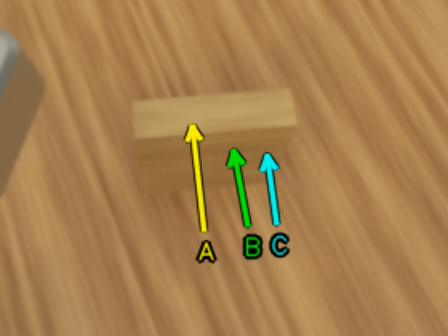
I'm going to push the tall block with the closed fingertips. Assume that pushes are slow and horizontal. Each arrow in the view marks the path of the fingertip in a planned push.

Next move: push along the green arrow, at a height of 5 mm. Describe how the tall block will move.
It slides, and turns counterclockwise by about 30° (seen from above).
